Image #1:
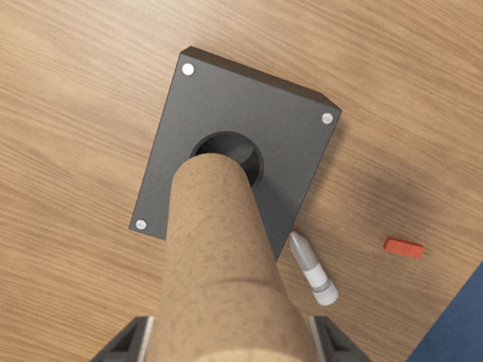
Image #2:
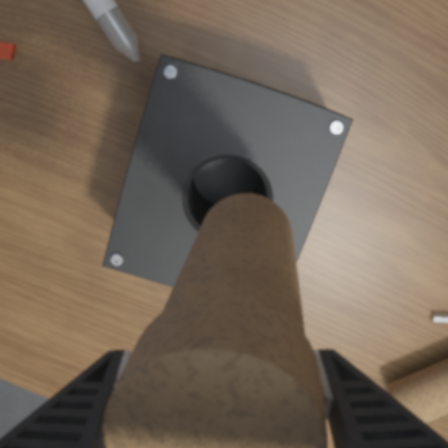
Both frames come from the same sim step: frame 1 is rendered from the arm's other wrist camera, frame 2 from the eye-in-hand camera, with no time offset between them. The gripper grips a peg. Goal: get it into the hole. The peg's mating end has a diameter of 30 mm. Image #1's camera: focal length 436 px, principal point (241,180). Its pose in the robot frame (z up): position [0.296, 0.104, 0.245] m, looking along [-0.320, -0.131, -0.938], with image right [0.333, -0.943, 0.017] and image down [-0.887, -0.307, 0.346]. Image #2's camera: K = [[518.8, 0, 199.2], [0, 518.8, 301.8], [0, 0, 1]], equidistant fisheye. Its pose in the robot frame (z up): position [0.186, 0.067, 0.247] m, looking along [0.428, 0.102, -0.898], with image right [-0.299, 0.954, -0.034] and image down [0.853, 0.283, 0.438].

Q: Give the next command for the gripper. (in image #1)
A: Tilt the peg's tail end 6° to the left, pivoting on its leading end. Move the peg 6 mm to the right and 3 mm away from the viewer. Then slide it straight in.
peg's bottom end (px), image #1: (210,190)
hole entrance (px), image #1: (226,168)
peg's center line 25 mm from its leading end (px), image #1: (213,219)
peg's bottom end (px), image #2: (246,238)
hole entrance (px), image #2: (227,199)
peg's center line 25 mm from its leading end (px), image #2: (242,265)
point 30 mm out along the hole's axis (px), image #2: (229,222)
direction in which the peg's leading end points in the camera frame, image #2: [0.13, -0.41, 0.90]
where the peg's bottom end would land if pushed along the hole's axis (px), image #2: (241,207)
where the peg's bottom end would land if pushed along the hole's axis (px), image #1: (214,161)
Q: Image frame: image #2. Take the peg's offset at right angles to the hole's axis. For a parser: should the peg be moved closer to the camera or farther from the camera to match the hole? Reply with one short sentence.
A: It should be moved closer to the camera.
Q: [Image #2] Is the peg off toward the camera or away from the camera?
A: away from the camera
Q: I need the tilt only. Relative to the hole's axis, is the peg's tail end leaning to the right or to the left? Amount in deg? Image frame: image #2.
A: 5° left
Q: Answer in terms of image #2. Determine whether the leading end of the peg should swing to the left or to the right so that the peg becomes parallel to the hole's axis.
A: left
